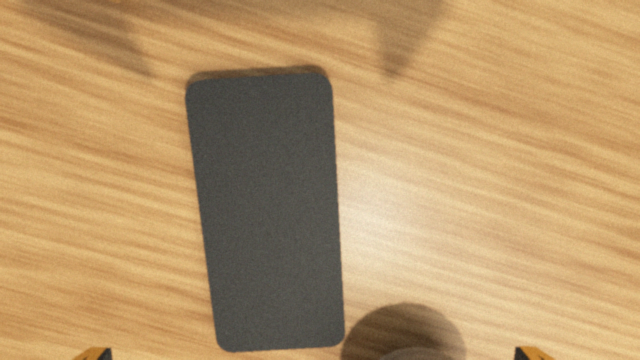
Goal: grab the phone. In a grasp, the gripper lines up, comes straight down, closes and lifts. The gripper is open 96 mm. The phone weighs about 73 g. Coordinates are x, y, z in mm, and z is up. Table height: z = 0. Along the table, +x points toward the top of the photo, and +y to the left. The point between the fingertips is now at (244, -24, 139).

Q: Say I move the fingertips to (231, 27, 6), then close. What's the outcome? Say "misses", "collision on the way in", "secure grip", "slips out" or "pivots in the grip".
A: collision on the way in

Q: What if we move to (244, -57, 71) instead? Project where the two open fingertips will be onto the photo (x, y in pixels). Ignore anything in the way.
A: (275, 244) and (528, 244)

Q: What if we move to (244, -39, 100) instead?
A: (208, 280) and (510, 280)

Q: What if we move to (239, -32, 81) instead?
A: (201, 267) and (469, 267)
